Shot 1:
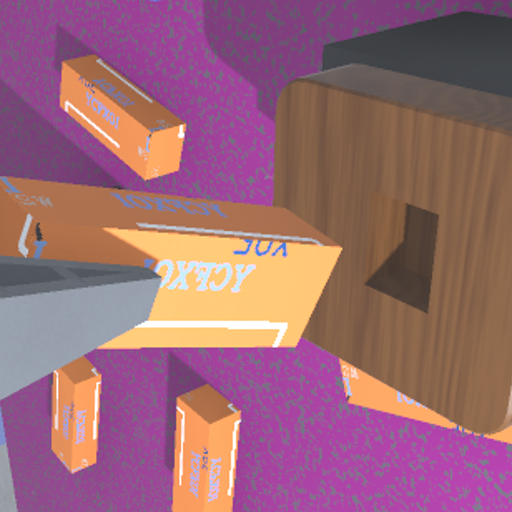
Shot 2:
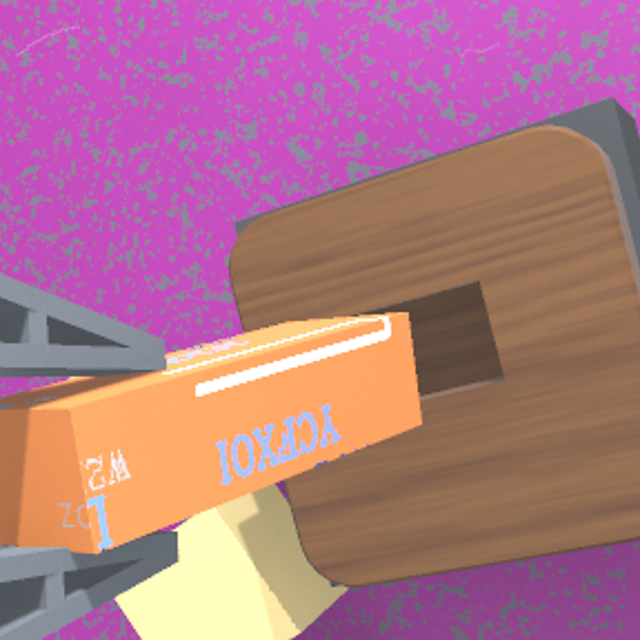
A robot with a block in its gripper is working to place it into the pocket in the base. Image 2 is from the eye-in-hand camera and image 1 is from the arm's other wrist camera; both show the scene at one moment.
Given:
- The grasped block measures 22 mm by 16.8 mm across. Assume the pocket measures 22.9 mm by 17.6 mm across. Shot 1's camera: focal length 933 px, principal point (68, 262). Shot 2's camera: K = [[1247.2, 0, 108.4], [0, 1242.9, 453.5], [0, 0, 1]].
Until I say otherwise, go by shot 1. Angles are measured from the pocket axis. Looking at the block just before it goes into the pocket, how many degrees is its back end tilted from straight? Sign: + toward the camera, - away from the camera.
+11.6°
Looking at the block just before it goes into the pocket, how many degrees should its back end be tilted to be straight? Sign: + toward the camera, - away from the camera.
-11.6°
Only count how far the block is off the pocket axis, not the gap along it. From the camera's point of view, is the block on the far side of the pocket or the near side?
The near side
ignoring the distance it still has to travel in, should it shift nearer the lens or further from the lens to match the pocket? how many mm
further from the lens, 2.6 mm
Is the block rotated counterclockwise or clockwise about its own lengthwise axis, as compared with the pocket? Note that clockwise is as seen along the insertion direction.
clockwise
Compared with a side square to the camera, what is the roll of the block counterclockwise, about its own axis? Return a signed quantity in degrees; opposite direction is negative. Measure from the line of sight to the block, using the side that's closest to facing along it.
-27.4
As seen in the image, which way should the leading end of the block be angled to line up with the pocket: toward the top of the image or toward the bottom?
top
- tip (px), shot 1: (290, 276)
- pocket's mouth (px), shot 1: (399, 251)
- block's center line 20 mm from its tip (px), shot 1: (215, 272)
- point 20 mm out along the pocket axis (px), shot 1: (331, 278)
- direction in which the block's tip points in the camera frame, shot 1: [0.83, 0.05, 0.56]
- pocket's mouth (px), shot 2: (426, 347)
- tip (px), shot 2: (353, 371)
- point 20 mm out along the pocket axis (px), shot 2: (398, 358)
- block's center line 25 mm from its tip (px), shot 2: (249, 404)
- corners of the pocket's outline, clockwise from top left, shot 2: (350, 316), (479, 280), (505, 380), (375, 411)
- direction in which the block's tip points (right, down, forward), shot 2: [0.71, -0.23, 0.67]
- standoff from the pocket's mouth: 31.7 mm
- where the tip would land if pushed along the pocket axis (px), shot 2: (402, 353)
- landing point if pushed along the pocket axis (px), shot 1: (401, 233)
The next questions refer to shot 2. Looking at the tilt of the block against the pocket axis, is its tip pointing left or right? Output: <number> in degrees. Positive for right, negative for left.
+18.8
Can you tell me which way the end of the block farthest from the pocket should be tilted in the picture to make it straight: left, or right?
Right
